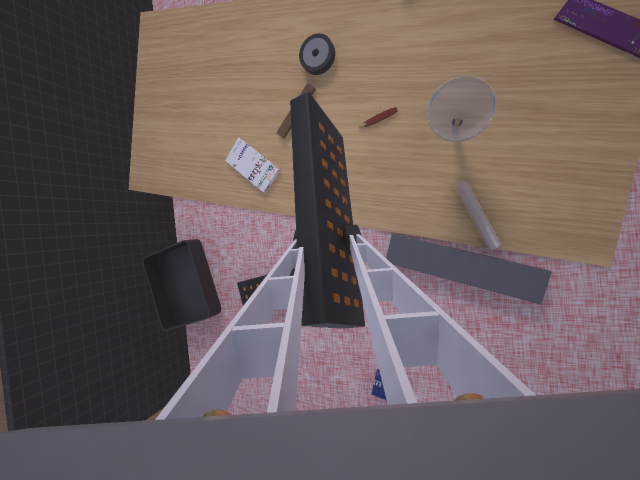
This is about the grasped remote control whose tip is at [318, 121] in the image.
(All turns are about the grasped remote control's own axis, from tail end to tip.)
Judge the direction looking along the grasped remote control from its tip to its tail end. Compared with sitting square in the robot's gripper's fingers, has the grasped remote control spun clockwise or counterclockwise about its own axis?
Clockwise
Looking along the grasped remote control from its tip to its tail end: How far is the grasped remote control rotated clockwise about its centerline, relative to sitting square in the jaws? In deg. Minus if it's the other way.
25
